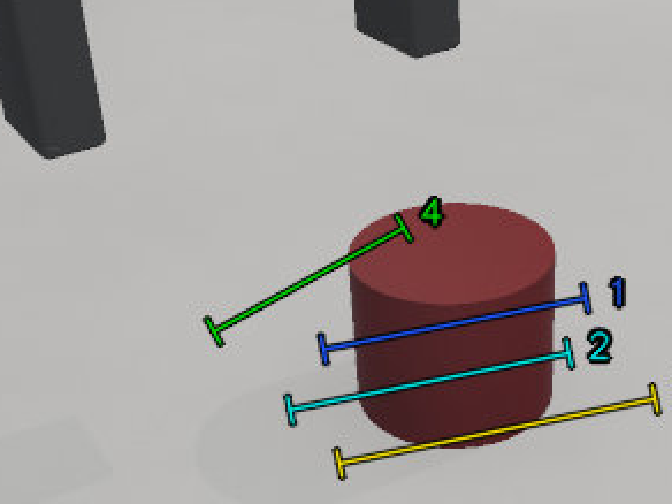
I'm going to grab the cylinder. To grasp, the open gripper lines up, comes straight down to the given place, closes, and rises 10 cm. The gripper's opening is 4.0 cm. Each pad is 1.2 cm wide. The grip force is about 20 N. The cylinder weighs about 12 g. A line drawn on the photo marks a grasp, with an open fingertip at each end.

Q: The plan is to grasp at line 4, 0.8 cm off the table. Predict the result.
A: The fingers miss it, and close on air.
